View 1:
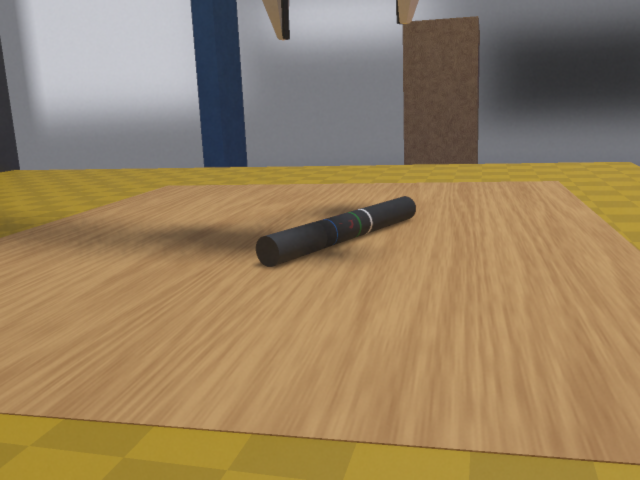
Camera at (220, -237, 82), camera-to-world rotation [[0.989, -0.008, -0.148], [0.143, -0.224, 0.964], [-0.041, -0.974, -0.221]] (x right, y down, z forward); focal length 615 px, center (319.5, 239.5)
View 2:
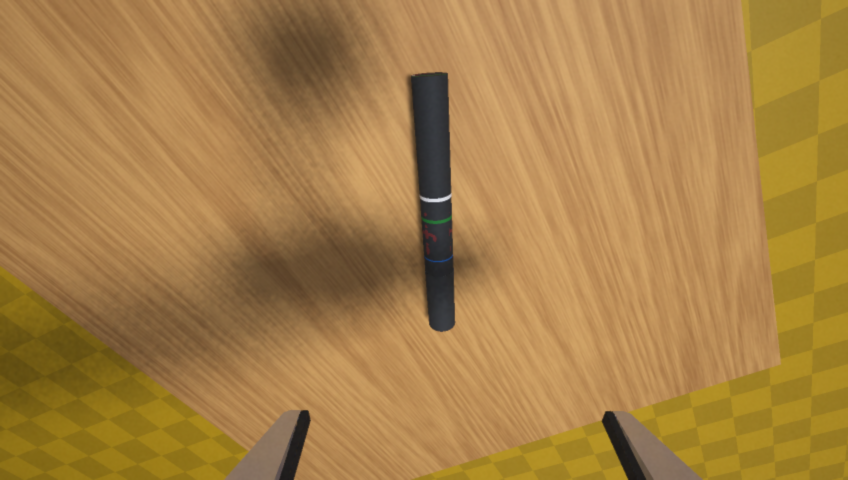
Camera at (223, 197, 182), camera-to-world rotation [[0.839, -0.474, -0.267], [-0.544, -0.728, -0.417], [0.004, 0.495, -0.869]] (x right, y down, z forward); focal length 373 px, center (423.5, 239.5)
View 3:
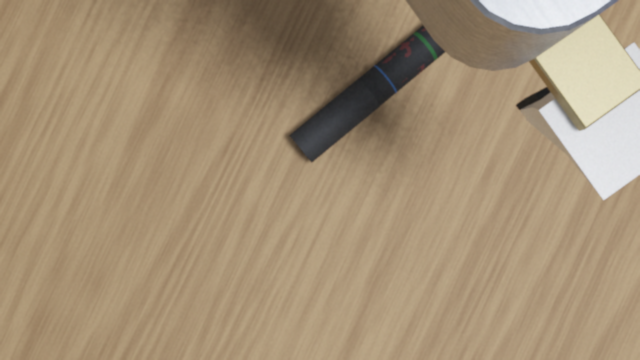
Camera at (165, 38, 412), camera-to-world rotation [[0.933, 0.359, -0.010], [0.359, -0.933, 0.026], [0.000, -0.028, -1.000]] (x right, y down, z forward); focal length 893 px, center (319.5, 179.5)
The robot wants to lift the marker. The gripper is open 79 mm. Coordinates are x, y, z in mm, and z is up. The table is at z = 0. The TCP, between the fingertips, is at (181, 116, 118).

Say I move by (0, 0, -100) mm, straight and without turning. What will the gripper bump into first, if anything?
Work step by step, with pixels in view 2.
Path of the gripper's tip: (456, 414) to (440, 235)
Height above the table: 118 mm to 18 mm
Nothing is in the way.
Answer: Nothing
